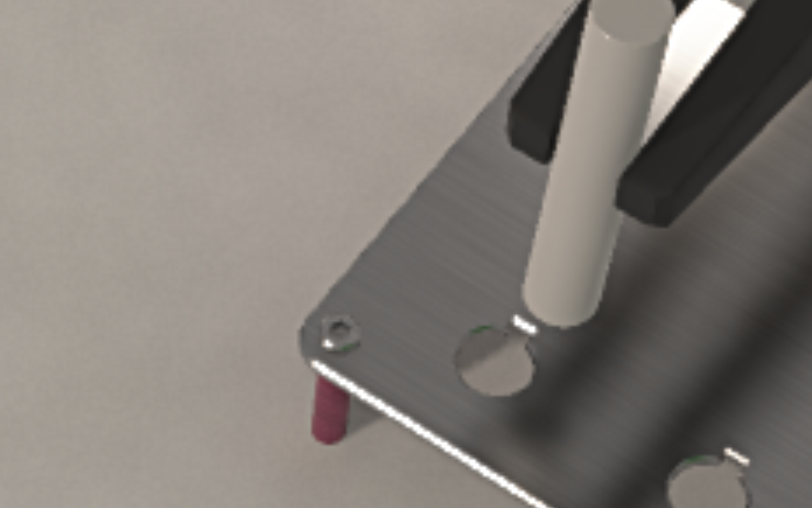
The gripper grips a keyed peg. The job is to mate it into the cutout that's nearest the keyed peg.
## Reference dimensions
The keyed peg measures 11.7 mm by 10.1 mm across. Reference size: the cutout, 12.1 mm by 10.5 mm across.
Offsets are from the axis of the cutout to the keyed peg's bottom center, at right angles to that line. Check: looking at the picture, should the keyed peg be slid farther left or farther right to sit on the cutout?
Farther left

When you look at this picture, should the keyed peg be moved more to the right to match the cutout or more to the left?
left

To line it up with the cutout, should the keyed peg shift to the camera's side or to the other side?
the camera's side

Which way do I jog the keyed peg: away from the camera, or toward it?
toward

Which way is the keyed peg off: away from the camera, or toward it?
away

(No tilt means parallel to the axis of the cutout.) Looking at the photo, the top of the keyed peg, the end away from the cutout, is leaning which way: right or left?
right

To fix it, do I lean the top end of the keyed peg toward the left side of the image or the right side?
Left side

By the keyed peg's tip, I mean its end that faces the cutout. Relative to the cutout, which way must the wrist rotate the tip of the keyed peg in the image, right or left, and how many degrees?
Right, 2 degrees
